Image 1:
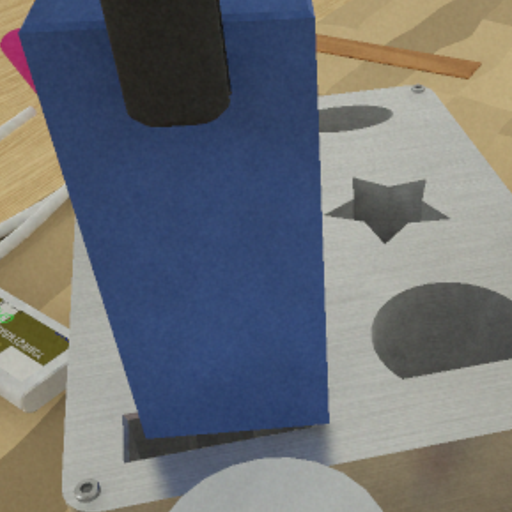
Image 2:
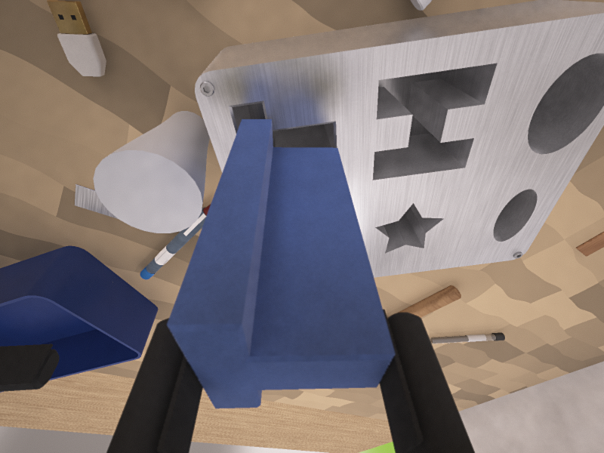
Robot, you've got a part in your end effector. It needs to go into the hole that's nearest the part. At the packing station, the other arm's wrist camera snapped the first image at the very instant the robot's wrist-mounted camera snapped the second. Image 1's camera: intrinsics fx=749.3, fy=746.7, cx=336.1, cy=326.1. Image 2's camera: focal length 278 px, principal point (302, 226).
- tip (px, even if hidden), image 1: (238, 367)
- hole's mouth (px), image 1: (212, 377)
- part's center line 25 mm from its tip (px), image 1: (226, 288)
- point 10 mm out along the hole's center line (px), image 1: (206, 346)
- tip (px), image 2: (291, 163)
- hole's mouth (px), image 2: (289, 148)
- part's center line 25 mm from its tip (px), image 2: (291, 194)
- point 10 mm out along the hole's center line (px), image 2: (289, 159)
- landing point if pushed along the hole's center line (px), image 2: (291, 161)
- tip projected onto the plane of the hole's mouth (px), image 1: (239, 371)
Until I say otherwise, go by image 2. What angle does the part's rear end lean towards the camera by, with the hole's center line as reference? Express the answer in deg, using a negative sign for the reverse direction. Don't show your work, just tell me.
0
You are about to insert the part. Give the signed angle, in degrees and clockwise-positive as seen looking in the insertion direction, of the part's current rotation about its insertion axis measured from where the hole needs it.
+8°
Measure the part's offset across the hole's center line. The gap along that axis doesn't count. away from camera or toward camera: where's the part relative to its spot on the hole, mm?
away from camera, 6.6 mm
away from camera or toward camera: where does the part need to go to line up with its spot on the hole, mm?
toward camera, 6.6 mm
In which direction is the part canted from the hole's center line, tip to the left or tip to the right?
right
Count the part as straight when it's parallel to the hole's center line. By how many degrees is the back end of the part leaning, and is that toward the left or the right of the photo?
2°, toward the left.
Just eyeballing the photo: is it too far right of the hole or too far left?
It's too far right.
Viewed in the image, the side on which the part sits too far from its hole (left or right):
Right
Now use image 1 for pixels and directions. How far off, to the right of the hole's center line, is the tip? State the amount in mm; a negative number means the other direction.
+6.6
